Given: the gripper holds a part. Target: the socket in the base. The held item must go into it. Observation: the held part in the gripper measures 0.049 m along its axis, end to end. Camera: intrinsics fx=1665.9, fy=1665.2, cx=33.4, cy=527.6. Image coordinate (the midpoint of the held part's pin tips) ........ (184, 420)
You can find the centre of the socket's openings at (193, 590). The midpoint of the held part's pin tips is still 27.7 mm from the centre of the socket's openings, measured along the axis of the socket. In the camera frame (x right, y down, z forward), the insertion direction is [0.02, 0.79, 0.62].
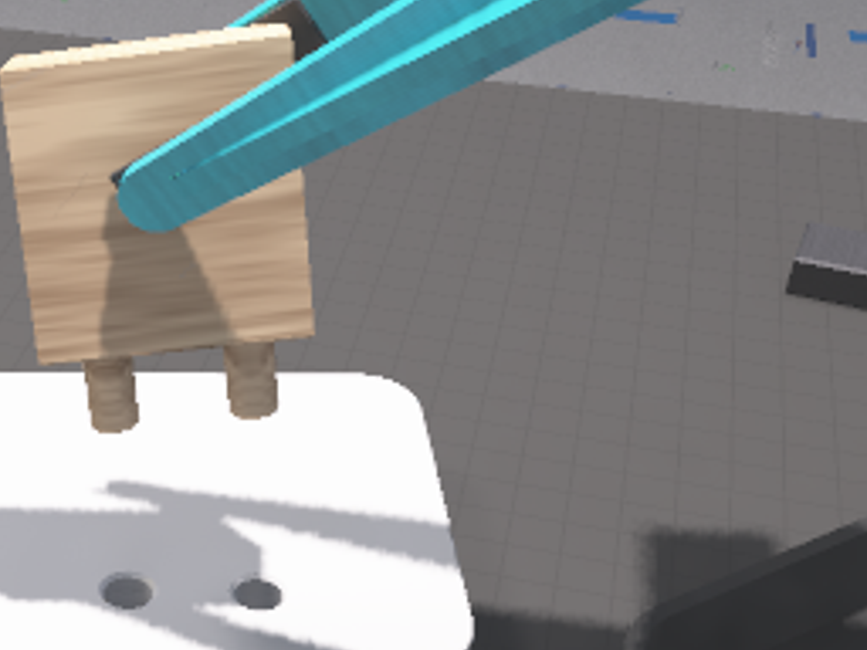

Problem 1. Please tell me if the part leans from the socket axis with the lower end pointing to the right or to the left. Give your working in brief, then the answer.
Lower end at (184, 420)
30 mm back along its center line: (161, 199)
If it were straight, that would be at (192, 220)
The difference has a component of 33.6 px to the left
At about 7.95 px/mm, that's 33.6 / 7.95 = 4.2 mm
Its upper end leans asin(4.2 / 30) = 8° that way, so its lower end points to the right
Final answer: right
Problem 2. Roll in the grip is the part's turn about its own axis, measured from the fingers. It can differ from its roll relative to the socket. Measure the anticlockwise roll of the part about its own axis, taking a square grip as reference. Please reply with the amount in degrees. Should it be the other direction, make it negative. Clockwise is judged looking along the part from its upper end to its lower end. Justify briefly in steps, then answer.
Across its lower end, its midline runs from (92, 429) to (278, 411)
Square in the fingers, that would run from (96, 422) to (277, 417)
So it's rolled about 13° anticlockwise
Final answer: 13
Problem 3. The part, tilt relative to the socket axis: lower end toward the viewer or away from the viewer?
toward
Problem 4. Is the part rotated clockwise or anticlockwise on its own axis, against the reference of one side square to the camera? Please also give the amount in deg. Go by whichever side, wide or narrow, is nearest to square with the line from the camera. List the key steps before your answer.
Across its lower end, its midline runs from (92, 429) to (278, 411)
Square to the camera, that would run from (92, 430) to (278, 409)
So it's rolled about 2° clockwise
Final answer: clockwise, 2°
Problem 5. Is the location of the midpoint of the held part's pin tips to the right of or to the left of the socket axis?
left
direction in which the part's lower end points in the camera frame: [0.13, 0.92, 0.36]
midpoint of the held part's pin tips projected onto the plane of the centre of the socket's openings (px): (178, 577)
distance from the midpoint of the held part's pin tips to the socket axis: 3.5 mm
